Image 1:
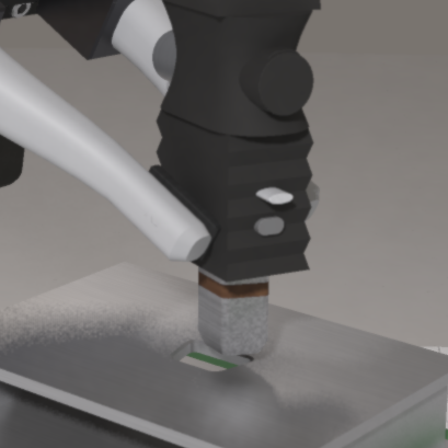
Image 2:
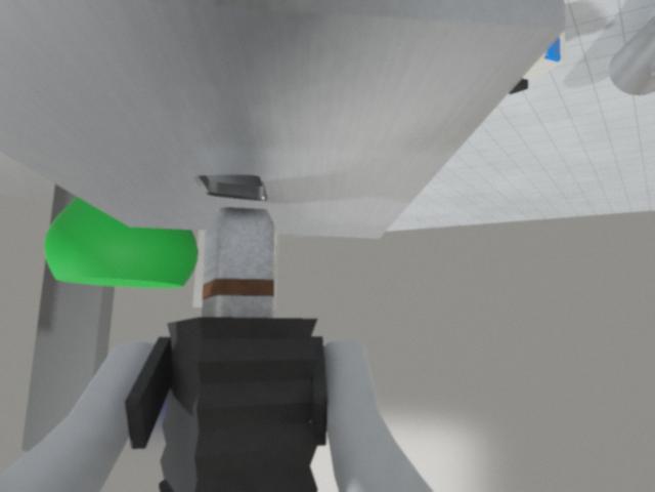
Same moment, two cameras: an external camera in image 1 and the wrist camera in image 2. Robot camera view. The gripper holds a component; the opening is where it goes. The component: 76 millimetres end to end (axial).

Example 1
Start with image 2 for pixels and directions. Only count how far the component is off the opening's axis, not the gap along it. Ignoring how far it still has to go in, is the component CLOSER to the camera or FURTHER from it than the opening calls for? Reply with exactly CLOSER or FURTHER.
FURTHER
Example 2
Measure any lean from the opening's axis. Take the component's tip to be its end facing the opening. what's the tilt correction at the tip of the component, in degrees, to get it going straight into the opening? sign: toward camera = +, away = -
+2°
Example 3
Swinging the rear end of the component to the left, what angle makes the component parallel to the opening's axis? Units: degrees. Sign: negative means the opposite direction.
2
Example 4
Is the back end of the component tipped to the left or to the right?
right
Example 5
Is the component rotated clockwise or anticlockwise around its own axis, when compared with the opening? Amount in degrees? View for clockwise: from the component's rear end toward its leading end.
23° clockwise
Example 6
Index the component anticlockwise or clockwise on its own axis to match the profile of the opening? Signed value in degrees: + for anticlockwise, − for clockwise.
23
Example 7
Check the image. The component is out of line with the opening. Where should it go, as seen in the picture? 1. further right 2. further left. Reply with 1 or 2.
2
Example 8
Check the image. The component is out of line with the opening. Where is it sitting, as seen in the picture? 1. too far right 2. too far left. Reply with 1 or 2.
1
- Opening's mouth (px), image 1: [208, 356]
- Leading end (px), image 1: [229, 346]
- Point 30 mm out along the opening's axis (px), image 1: [208, 200]
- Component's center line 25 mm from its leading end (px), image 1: [231, 212]
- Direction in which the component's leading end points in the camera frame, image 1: [-0.02, 0.94, 0.33]
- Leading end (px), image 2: [237, 214]
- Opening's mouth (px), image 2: [232, 188]
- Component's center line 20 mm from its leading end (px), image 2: [234, 339]
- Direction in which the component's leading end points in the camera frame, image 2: [-0.01, -0.98, 0.18]
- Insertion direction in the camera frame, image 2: [0.04, -0.99, 0.16]
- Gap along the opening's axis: 3 mm
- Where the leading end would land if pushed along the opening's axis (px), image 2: [238, 195]
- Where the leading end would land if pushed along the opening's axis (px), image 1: [229, 362]
